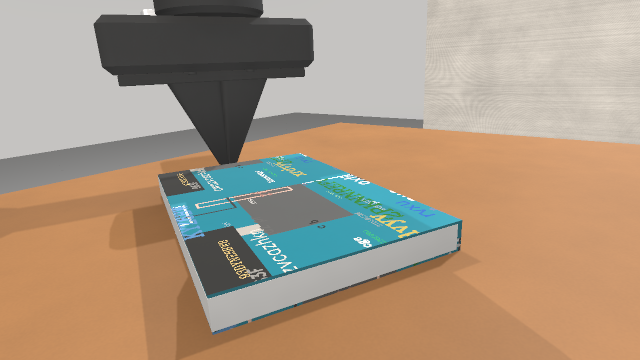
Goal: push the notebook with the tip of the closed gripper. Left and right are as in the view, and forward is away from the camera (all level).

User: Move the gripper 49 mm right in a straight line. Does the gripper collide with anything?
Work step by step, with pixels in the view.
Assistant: Path of the gripper's tip: [228, 164] to [303, 160]
Height above the table: 7 mm to 7 mm
After 33 mm, a finger hits the notebook at [277, 156].
Answer: Yes
